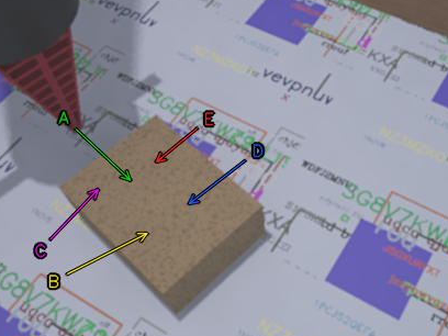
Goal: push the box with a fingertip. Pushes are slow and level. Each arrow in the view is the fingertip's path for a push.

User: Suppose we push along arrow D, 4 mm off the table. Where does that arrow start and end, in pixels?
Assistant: From (245, 160) to (189, 203)

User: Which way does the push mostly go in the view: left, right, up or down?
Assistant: left

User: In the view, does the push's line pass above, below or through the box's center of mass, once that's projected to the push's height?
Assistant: Through it

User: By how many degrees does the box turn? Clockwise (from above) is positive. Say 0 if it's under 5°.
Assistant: 0
